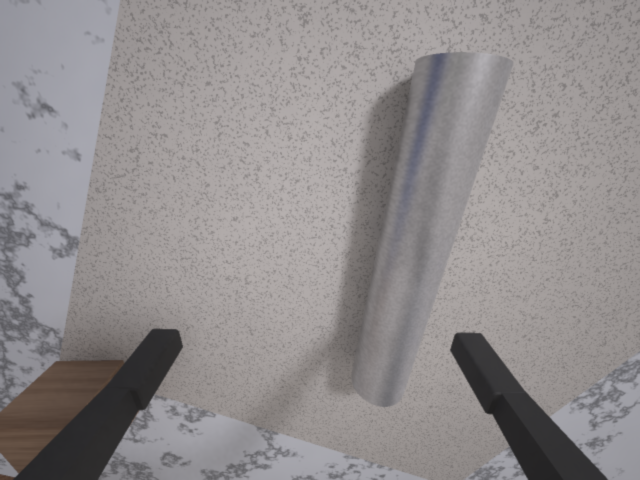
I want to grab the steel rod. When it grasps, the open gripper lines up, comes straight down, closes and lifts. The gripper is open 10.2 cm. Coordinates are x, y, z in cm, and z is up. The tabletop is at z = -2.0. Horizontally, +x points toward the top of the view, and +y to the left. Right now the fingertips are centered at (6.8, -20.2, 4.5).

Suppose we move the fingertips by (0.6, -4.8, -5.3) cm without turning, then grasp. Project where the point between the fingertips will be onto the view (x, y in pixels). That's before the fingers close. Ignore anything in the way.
(404, 258)

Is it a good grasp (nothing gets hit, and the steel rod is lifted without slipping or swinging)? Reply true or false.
true

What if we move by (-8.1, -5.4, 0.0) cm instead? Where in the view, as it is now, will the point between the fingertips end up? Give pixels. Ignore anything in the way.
(425, 462)

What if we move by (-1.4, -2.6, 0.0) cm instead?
(382, 367)
